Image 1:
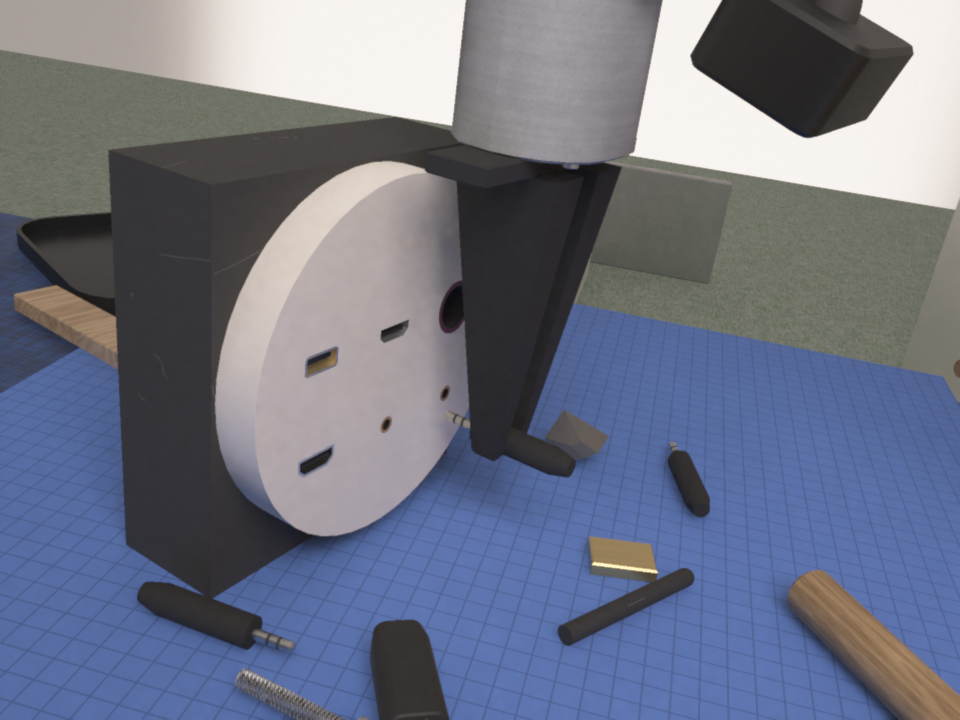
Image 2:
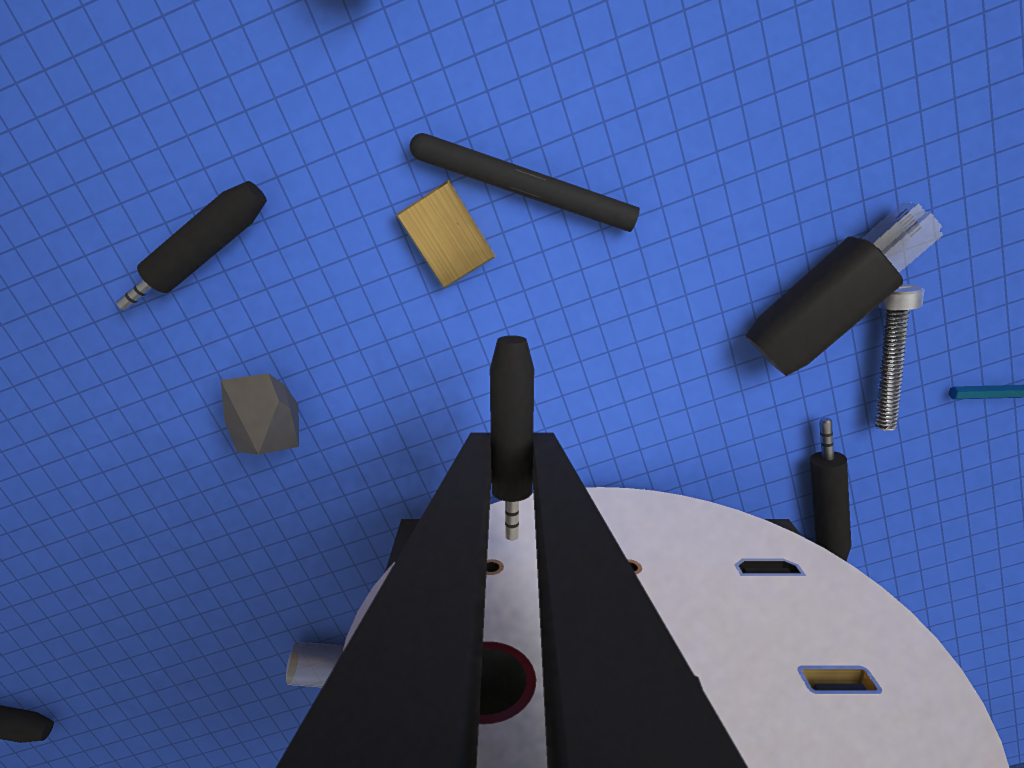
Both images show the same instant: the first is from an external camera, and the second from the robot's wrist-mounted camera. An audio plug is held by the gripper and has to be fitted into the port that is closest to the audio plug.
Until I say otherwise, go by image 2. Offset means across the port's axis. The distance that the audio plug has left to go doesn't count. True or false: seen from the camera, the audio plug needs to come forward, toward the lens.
True
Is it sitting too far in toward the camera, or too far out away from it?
Too far out away from it
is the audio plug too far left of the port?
no
